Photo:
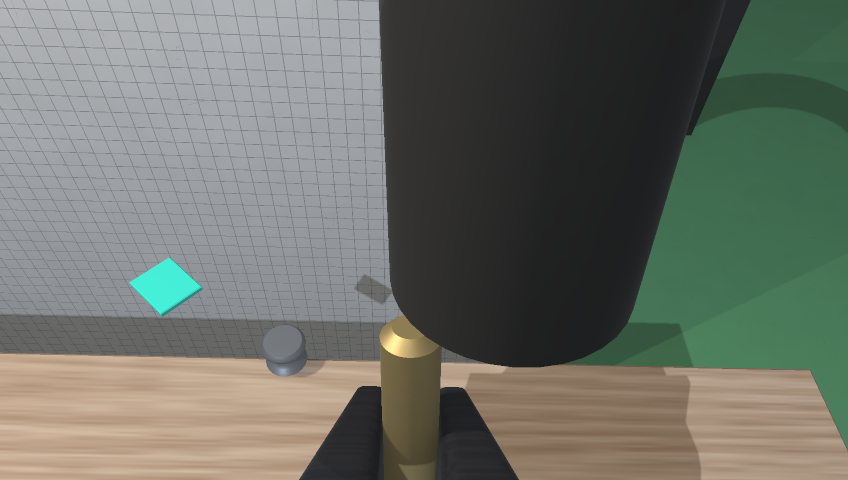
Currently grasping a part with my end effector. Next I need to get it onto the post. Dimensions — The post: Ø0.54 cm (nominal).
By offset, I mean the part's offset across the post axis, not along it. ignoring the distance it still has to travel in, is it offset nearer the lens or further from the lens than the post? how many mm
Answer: nearer the lens, 6.3 mm
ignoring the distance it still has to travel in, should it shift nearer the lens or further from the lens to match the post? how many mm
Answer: further from the lens, 6.3 mm
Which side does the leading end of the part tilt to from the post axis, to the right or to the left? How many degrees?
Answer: 0°
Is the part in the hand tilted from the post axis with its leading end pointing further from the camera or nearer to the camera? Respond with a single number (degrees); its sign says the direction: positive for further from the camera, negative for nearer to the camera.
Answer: 6
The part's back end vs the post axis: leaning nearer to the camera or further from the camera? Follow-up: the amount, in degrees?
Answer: 6° nearer
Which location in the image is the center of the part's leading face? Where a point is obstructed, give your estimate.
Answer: (510, 276)
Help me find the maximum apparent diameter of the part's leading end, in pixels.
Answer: 245
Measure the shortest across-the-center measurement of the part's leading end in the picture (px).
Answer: 162
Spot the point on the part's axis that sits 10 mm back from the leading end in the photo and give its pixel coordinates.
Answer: (526, 146)
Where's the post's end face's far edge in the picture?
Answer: (412, 314)
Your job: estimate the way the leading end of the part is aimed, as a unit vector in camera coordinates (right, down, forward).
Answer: [0.00, 0.78, 0.62]
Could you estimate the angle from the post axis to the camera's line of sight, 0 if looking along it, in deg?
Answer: 49
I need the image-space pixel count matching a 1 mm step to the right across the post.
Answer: 11.7
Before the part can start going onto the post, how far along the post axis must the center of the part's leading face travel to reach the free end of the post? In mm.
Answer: 10.3 mm
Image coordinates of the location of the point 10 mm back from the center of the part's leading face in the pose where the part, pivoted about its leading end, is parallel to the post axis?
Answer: (525, 138)
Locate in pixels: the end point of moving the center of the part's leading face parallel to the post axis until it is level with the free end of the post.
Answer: (498, 385)
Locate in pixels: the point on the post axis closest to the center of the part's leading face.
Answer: (411, 223)
